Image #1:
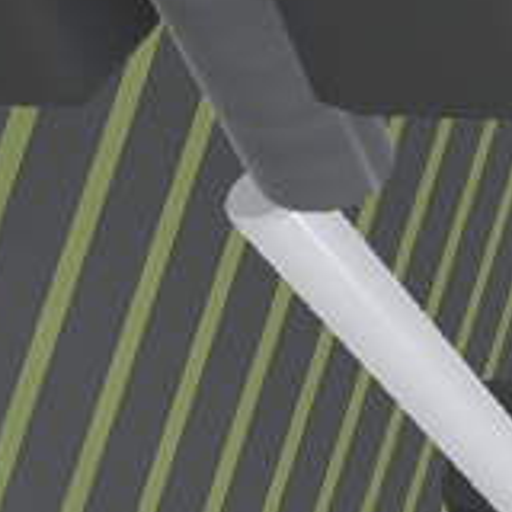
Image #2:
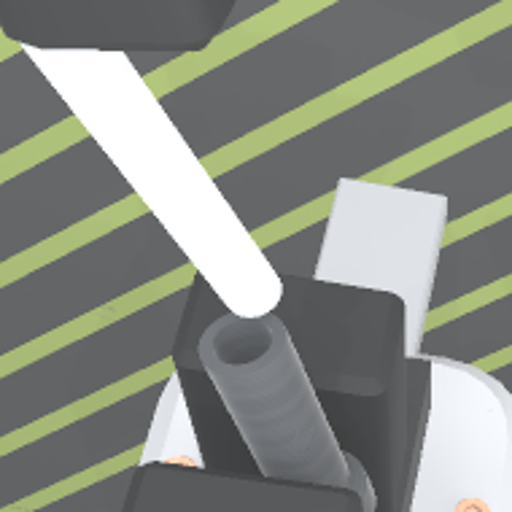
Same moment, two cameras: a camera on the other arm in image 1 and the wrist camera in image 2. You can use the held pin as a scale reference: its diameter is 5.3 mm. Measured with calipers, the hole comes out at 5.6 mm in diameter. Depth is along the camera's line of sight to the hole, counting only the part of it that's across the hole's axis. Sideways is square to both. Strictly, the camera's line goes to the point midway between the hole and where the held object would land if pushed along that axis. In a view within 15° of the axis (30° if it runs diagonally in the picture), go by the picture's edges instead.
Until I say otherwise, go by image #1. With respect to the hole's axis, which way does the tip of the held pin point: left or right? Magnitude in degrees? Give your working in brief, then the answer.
Tip at x=263, y=189
20 mm back along its center line: x=434, y=386
If it were straight, that would be at x=372, y=384
The difference has a component of 55.1 px right
At about 14.91 px/mm, that's 55.1 / 14.91 = 3.7 mm
Its rear end leans asin(3.7 / 20) = 11° that way, so its tip points left
So: left, 11°

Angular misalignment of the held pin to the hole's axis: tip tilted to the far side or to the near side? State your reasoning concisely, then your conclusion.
Tip at x=263, y=189
20 mm back along its center line: x=434, y=386
If it were straight, that would be at x=372, y=384
The difference has a component of 29.1 px to the near side
At about 11.26 px/mm, that's 29.1 / 11.26 = 2.6 mm
Its rear end leans asin(2.6 / 20) = 7° that way, so its tip points to the far side
So: far side
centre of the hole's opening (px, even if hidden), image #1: x=323, y=161
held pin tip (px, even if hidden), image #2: x=255, y=294
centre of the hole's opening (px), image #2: x=242, y=341
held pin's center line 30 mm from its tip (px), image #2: x=106, y=93
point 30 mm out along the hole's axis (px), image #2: x=114, y=83
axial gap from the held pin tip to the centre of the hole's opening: 2.1 mm
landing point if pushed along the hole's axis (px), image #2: x=262, y=309
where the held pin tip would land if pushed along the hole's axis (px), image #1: x=250, y=165
